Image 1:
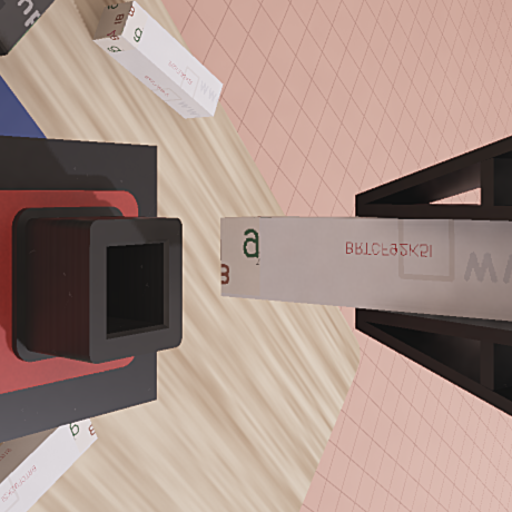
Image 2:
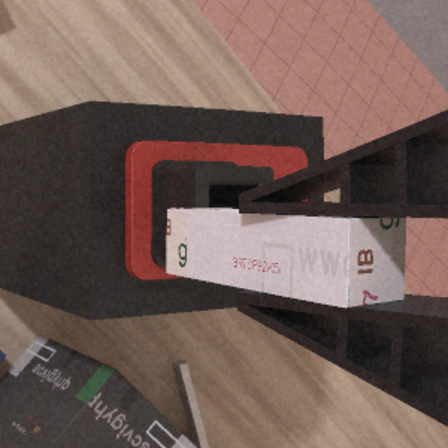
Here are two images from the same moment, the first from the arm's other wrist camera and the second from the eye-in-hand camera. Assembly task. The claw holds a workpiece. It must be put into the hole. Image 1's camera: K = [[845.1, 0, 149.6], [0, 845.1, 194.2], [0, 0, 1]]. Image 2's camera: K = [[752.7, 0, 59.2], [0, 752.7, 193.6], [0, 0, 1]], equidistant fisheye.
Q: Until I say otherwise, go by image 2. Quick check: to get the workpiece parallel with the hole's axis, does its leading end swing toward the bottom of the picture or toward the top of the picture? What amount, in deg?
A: 1° down

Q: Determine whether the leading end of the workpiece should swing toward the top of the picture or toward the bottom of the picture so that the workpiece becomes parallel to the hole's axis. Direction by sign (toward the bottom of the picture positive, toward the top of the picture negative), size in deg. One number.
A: 1

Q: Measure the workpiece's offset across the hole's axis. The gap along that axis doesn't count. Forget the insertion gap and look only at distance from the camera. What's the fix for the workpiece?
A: Move it away from the camera.

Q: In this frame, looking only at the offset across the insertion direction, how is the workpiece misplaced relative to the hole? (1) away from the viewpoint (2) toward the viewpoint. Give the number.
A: 2

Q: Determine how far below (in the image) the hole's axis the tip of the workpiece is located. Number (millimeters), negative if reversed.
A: 6.9

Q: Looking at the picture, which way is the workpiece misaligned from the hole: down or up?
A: Down
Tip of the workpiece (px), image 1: (242, 254)
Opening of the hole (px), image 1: (139, 287)
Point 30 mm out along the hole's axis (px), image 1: (273, 300)
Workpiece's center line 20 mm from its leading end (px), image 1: (333, 258)
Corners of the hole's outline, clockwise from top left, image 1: (109, 246), (166, 242), (166, 324), (109, 334)
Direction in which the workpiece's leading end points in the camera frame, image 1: [-0.75, 0.01, 0.67]
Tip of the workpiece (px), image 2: (193, 240)
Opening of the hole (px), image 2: (236, 214)
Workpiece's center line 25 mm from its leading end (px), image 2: (257, 247)
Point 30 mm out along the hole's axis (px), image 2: (312, 217)
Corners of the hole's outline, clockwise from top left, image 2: (211, 184), (260, 184), (259, 244), (211, 246)
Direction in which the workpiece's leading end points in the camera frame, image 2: [-0.39, -0.01, 0.92]
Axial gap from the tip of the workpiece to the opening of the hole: 9.7 mm
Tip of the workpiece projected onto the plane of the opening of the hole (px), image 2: (172, 238)
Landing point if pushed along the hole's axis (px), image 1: (204, 252)
